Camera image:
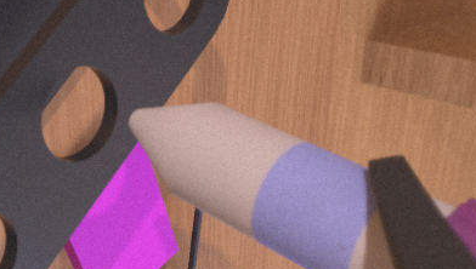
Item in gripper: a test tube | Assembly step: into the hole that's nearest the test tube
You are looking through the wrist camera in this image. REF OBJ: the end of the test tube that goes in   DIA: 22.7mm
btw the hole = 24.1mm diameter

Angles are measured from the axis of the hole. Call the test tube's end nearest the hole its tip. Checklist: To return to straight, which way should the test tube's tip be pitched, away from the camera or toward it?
The tip should be pitched 2° away from the camera.

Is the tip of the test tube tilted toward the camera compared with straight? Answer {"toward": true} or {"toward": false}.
{"toward": true}

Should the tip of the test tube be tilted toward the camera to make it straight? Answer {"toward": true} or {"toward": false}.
{"toward": false}

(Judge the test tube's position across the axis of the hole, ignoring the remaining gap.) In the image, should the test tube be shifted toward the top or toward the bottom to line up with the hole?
Toward the bottom

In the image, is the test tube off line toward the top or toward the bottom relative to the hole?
Toward the top

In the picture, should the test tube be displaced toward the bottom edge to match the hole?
Yes

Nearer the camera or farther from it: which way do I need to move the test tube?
Nearer the camera.

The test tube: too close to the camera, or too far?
Too far

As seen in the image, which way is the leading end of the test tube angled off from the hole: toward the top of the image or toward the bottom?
top
